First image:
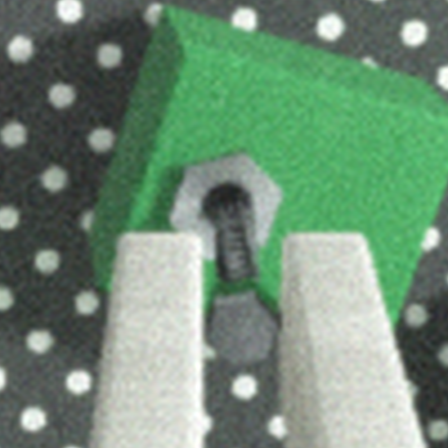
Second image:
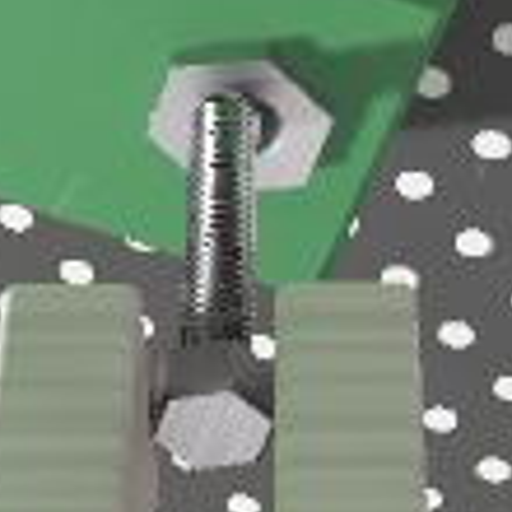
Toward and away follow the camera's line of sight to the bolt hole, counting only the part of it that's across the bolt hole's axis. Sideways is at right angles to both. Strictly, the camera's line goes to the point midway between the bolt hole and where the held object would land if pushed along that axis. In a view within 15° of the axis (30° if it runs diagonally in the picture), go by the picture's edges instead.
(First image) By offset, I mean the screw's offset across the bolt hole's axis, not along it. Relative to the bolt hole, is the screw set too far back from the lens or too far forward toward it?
Too far back from the lens, 1.9 mm.
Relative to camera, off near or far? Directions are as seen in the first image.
Far
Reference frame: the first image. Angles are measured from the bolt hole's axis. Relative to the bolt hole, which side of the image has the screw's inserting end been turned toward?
Right
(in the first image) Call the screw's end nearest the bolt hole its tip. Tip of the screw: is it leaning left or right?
Right.
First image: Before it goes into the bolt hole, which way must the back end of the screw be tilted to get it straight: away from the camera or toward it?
The back end must be tilted 2.9° away from the camera.
